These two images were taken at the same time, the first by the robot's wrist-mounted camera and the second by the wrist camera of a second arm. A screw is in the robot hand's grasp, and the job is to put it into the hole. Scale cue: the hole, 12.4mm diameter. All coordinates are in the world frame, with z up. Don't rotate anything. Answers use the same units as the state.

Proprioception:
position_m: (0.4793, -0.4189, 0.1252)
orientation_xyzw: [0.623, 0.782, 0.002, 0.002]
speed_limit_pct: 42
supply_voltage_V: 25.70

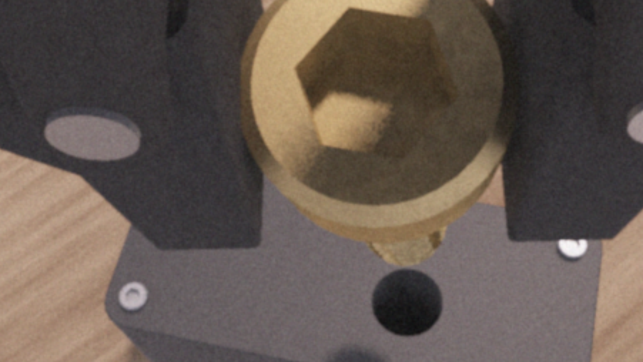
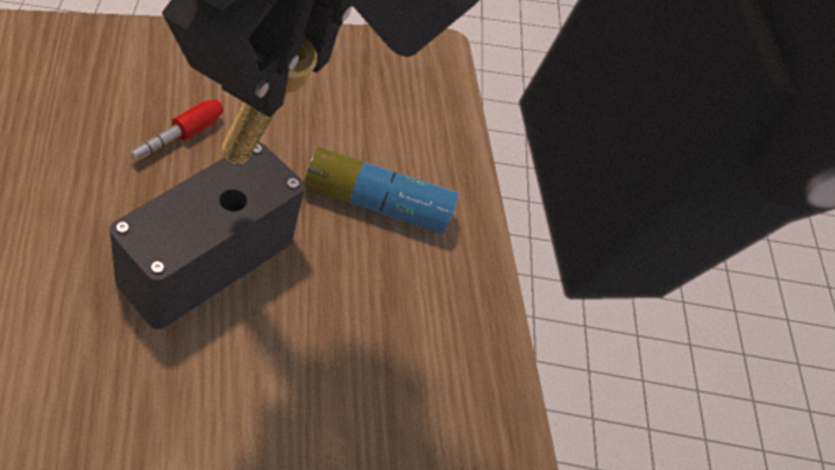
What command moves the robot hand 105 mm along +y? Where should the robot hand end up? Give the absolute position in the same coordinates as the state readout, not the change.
(0.4793, -0.3139, 0.1252)
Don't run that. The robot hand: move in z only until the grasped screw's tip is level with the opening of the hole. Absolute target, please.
(0.4793, -0.4189, 0.0932)
